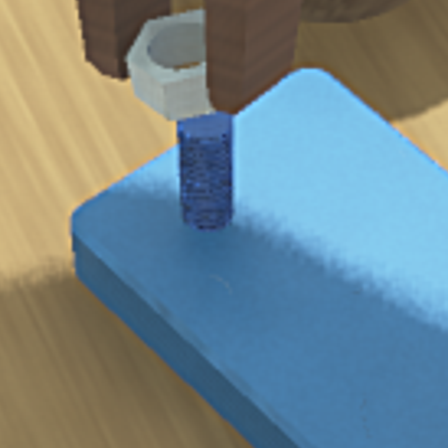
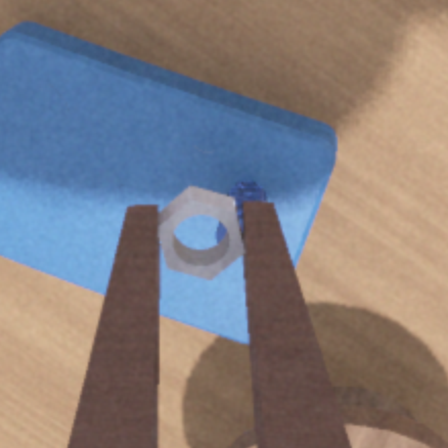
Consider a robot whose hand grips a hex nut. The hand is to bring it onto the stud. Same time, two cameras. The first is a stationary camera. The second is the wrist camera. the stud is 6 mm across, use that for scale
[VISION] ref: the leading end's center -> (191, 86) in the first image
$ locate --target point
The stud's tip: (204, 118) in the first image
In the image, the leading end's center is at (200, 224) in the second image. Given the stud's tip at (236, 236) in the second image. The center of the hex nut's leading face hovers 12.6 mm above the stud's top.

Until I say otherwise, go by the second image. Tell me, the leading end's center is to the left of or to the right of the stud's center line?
left
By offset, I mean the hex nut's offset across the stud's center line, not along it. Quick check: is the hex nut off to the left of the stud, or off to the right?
It's off to the left.
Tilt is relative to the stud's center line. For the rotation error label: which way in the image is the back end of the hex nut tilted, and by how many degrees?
Right, 9°
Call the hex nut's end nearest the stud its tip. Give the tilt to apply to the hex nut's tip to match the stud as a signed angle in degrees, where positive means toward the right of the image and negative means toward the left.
+9°
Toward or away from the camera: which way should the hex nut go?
Away from the camera
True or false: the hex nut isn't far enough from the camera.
True
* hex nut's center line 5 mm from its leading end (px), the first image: (182, 46)
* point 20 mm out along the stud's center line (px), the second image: (218, 301)
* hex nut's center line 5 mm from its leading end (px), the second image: (201, 240)
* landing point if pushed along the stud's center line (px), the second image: (213, 189)
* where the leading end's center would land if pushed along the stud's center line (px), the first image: (194, 173)
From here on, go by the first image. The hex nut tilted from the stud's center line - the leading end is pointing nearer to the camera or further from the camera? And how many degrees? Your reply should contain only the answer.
nearer, 5 deg
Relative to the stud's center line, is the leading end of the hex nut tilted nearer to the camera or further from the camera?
nearer
